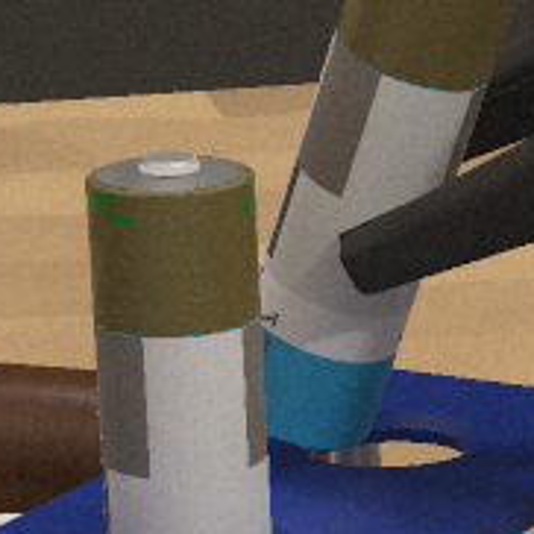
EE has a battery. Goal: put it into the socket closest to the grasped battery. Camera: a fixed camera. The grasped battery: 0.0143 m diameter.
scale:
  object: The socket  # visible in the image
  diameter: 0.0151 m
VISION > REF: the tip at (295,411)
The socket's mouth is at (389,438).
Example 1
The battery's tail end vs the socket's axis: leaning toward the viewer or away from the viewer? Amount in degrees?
Toward, 12 deg
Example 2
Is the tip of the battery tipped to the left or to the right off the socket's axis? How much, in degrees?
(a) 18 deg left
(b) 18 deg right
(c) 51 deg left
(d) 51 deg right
a
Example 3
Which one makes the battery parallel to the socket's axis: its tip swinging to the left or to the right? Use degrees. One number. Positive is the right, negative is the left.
18
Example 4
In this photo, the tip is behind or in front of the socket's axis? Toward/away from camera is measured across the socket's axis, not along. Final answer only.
In front
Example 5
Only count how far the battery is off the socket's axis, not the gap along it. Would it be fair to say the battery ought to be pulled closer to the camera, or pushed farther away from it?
pushed
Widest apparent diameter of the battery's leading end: 155 px
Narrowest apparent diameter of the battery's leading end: 70 px
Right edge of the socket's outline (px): (469,435)
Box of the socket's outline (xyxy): [309, 415, 469, 462]
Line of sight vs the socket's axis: 73 deg
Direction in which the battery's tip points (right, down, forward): [-0.33, 0.82, 0.48]
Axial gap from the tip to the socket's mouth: 4.1 mm
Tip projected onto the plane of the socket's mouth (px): (297,453)
